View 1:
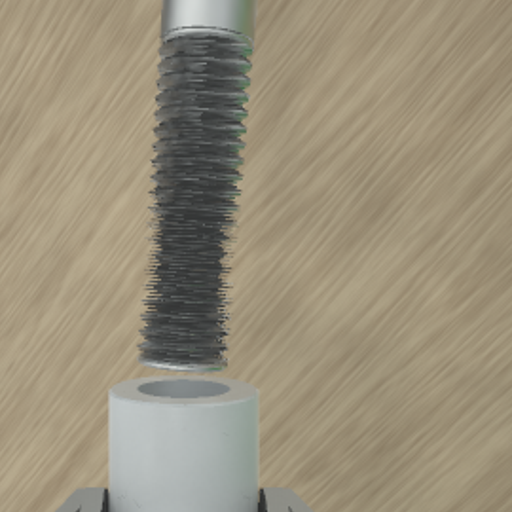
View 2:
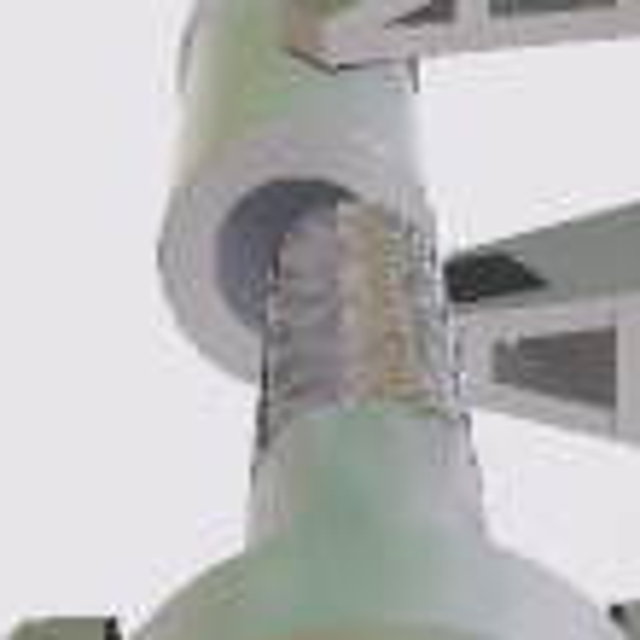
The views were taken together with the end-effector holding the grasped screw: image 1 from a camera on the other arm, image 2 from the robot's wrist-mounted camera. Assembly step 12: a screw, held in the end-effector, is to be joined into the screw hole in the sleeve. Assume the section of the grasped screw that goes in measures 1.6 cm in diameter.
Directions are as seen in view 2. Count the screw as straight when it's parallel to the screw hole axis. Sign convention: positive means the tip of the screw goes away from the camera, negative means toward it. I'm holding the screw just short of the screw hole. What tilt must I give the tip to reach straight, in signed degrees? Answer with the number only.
-4

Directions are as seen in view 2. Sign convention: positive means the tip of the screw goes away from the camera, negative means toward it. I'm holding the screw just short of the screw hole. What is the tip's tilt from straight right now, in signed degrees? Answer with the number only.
4

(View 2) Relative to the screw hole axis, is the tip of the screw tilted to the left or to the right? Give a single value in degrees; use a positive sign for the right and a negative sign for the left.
+1

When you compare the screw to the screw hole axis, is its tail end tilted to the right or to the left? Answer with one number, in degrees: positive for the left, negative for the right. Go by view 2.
+1

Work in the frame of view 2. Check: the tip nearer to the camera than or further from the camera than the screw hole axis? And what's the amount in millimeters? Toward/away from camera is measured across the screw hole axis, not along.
0.5 mm further

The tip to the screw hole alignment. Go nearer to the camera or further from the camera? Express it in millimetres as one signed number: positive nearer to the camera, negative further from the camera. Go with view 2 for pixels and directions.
+0.5
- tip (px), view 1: (182, 365)
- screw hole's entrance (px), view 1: (183, 388)
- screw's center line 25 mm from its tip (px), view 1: (193, 216)
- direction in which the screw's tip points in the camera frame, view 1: [-0.07, 1.00, 0.06]
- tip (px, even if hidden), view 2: (355, 282)
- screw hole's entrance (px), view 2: (300, 261)
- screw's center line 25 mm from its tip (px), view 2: (359, 376)
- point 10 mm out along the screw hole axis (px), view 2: (301, 301)
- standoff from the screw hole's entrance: 4.9 mm
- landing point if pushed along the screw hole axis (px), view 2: (353, 263)
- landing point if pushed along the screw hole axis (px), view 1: (181, 393)

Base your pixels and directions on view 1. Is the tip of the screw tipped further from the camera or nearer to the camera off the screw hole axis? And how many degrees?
1 degree nearer
